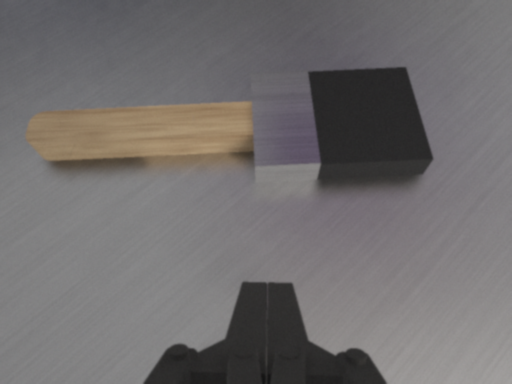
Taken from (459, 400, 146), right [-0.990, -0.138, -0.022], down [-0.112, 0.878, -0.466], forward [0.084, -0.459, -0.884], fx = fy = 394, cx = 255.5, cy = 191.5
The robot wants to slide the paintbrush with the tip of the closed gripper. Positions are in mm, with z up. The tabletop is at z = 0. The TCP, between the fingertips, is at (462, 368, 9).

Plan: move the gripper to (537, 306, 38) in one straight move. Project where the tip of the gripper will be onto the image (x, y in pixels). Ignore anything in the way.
(88, 80)

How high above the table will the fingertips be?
38 mm

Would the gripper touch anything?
No.

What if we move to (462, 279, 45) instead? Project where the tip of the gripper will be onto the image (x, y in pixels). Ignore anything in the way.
(297, 28)

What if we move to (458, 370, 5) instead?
(277, 304)
